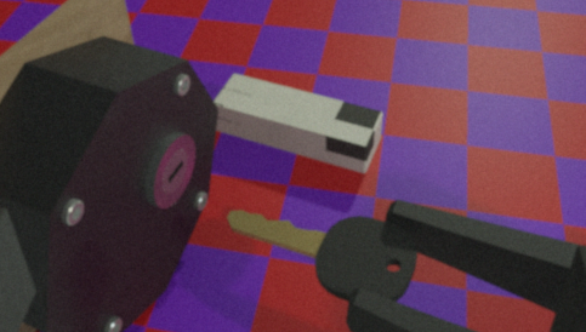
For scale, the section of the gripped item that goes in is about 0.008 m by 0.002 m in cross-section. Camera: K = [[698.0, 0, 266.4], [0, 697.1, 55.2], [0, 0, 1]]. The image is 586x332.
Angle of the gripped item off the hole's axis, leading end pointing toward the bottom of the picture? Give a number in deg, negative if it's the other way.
3
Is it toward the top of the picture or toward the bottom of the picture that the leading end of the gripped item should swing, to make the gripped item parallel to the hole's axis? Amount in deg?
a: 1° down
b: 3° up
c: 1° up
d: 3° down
b
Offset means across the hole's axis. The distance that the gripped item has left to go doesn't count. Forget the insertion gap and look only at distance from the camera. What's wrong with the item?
Too close to the camera.
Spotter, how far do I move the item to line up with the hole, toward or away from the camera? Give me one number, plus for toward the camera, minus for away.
-1.5 mm
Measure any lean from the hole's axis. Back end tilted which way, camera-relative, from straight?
Toward the camera.
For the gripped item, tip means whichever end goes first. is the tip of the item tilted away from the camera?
yes
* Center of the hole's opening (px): (175, 171)
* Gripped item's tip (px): (229, 216)
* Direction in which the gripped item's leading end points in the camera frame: [-0.89, -0.18, 0.42]
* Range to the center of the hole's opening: 22.0 cm
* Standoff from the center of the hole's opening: 22.2 mm
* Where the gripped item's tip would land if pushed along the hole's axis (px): (165, 192)
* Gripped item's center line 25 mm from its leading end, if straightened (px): (308, 245)
